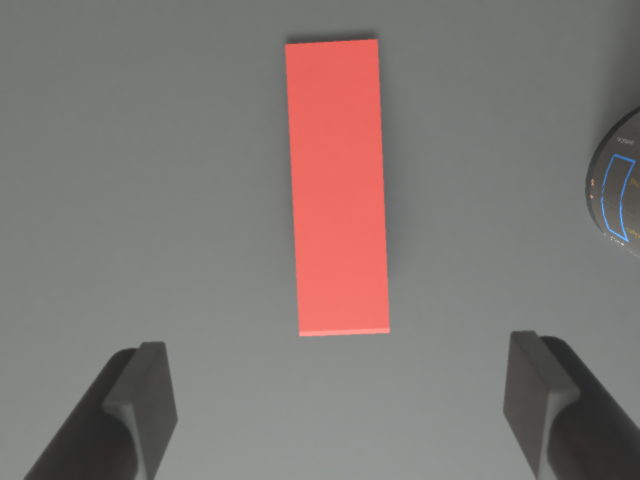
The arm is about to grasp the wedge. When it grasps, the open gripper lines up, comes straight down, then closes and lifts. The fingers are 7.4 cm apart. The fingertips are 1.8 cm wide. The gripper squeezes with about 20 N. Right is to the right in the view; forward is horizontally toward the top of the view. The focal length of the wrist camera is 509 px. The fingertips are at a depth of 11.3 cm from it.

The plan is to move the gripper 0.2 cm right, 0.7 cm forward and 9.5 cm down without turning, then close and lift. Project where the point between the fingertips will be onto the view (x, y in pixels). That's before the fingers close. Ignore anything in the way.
[337, 218]

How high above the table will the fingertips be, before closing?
1.8 cm

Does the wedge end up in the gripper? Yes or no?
Yes

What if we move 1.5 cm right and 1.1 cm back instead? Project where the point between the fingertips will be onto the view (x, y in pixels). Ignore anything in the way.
[402, 418]

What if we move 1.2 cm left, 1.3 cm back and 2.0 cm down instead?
[292, 375]

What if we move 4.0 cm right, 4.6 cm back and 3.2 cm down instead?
[463, 440]
